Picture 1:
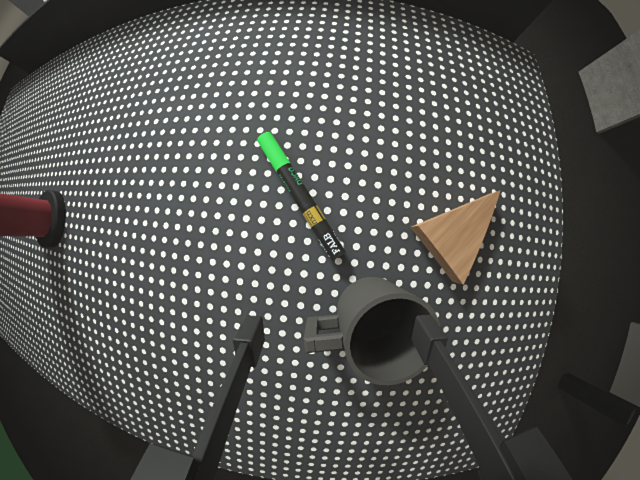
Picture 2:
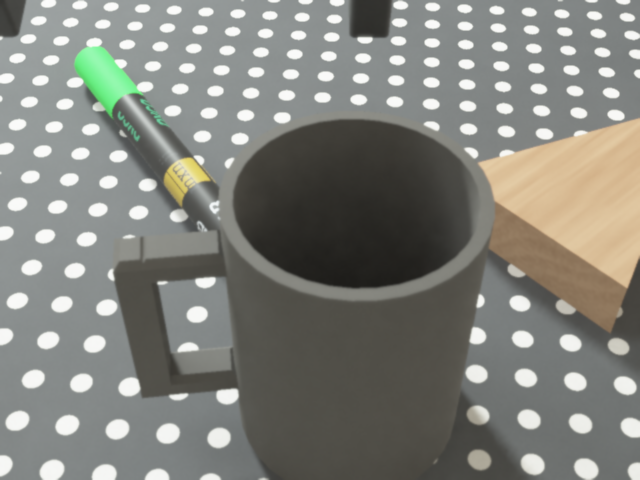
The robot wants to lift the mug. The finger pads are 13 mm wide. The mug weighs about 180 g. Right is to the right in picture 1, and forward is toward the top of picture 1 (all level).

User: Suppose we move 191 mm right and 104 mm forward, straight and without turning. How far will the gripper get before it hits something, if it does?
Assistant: All the way

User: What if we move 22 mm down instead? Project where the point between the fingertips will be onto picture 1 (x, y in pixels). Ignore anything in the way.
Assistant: (337, 318)

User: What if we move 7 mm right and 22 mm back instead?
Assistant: (353, 369)

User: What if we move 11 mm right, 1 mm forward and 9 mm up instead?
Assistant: (365, 335)

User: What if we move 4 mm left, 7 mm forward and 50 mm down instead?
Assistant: (328, 297)

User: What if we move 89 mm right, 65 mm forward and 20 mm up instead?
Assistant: (515, 198)

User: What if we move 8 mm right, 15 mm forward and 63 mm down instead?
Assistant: (345, 282)

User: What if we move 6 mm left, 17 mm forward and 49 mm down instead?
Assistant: (326, 282)
